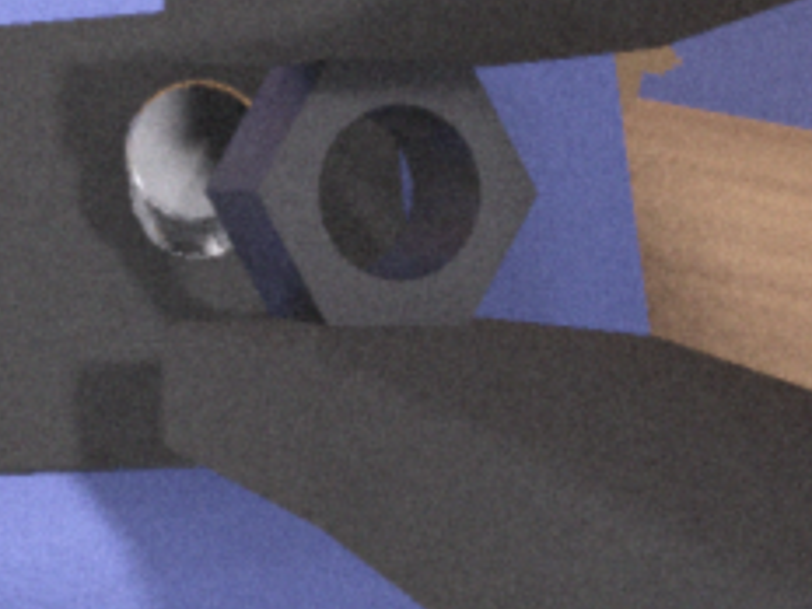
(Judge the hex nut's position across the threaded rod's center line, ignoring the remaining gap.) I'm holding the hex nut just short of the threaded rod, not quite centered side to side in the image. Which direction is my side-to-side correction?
Leftward.

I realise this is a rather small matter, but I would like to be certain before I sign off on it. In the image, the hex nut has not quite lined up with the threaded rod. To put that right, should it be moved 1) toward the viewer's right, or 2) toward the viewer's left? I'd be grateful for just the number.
2

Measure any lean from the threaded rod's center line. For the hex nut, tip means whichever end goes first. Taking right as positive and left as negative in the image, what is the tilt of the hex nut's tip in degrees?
-21°

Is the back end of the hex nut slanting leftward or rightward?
It slants rightward.

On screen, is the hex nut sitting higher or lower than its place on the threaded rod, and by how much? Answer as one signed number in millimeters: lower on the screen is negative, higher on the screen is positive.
-4.4 mm

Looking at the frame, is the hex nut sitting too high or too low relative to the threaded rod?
Too low

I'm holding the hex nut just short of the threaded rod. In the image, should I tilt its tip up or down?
Down

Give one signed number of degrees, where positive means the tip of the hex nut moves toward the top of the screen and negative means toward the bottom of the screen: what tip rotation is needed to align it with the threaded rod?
-12
